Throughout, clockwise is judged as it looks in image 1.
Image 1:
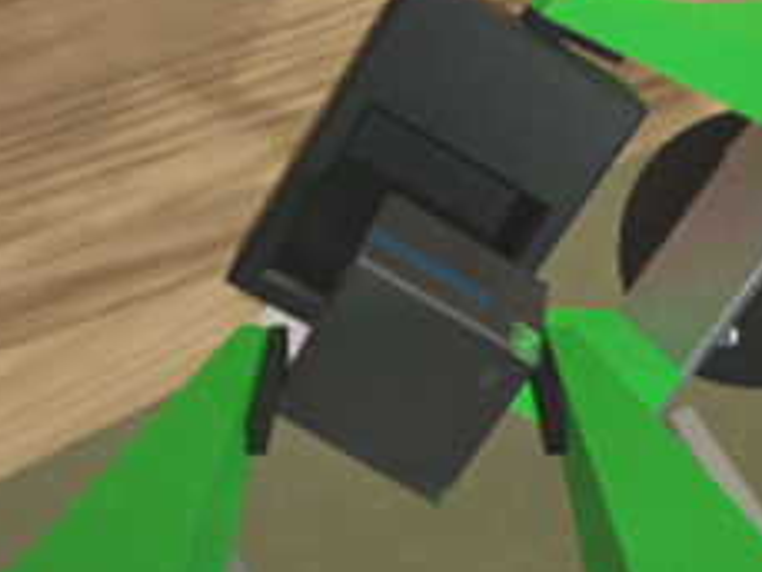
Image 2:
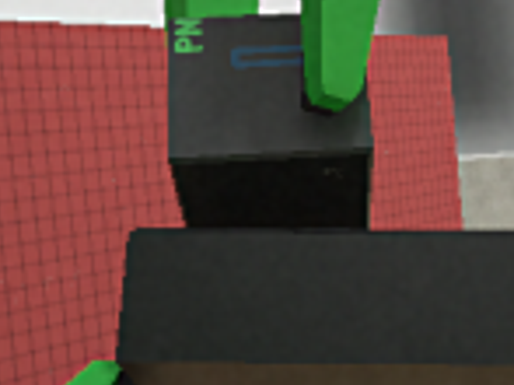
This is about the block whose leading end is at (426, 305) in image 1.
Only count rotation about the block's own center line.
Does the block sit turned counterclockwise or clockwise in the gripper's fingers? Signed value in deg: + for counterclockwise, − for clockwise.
-29
